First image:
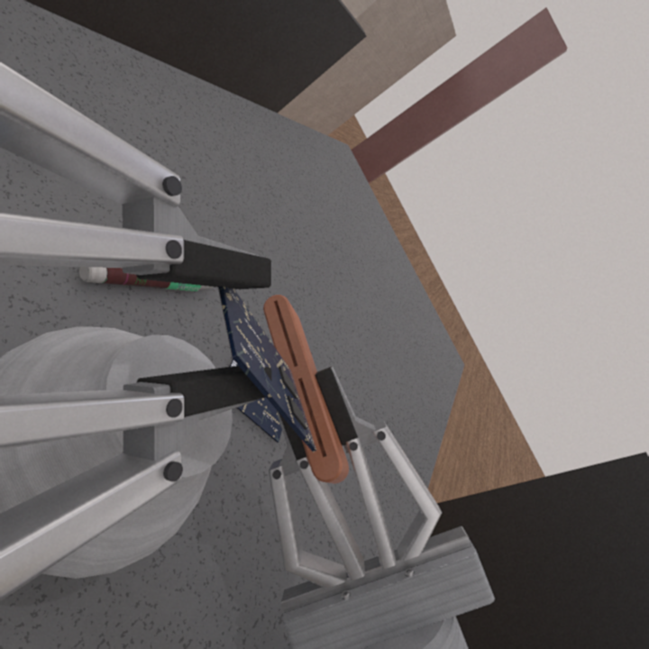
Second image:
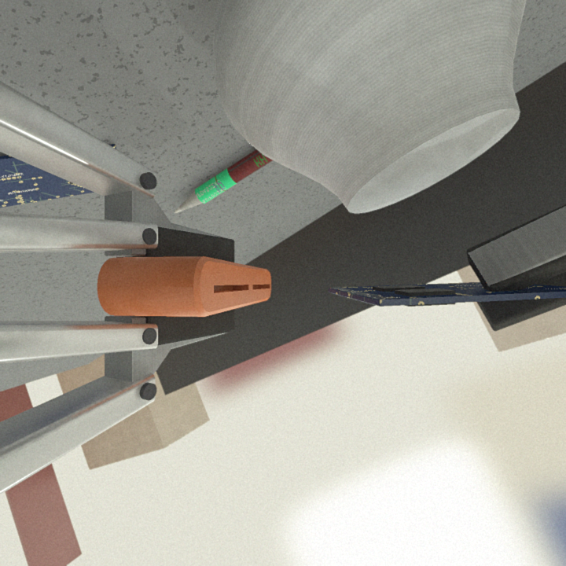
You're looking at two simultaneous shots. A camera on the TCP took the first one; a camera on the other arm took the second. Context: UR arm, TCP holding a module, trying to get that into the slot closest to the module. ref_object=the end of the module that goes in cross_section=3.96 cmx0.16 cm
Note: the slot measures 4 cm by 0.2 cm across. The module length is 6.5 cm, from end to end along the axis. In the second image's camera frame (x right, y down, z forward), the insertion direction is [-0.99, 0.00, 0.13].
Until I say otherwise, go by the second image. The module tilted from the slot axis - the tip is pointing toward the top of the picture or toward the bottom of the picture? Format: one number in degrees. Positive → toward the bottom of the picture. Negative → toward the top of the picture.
2
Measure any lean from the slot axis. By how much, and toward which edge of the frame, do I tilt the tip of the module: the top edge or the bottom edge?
2° toward the top edge
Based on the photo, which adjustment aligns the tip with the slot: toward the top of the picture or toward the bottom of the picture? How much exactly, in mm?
up, 2 mm
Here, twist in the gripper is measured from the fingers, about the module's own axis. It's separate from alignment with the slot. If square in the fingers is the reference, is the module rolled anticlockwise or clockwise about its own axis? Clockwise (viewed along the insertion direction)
anticlockwise
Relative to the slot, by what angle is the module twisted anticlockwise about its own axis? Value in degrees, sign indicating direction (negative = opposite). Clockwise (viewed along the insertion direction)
4
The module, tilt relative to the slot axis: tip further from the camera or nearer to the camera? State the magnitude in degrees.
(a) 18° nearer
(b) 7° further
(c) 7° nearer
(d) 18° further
a
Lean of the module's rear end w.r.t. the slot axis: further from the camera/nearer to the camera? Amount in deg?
further, 18°
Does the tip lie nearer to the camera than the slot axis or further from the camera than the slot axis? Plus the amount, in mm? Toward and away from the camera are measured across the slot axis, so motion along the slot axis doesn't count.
nearer, 4 mm
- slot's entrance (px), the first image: [311, 416]
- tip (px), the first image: [301, 408]
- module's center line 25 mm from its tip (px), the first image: [277, 377]
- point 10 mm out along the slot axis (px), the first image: [307, 412]
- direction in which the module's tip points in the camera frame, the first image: [0.30, 0.60, 0.74]
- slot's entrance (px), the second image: [234, 288]
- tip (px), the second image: [348, 295]
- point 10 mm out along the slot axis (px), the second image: [266, 288]
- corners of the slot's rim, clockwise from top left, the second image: [213, 285], [248, 284], [248, 290], [213, 293]
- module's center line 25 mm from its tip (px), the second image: [428, 292]
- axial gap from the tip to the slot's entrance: 35 mm
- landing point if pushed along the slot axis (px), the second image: [231, 294]
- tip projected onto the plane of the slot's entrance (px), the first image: [318, 421]
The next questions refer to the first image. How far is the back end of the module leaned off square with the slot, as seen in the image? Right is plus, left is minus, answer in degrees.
-8°
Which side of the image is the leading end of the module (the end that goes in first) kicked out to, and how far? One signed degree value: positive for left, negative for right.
-8°
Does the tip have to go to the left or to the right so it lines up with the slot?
left
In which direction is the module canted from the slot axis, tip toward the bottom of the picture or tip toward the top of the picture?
down
